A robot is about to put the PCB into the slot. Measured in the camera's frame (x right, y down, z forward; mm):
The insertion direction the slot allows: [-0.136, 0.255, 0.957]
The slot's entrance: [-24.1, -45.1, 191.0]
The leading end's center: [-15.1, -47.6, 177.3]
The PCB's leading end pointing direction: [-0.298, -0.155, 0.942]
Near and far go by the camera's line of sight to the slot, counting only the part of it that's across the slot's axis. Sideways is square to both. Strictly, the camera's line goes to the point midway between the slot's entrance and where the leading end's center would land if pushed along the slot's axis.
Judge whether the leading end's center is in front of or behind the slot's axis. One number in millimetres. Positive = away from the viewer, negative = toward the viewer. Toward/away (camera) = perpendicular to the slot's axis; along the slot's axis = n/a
-1
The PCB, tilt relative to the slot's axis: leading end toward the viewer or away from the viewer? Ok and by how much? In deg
Away, 23 deg
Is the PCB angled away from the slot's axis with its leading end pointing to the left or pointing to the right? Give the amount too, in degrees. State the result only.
Left, 11 deg
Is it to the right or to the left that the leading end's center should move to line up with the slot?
Left
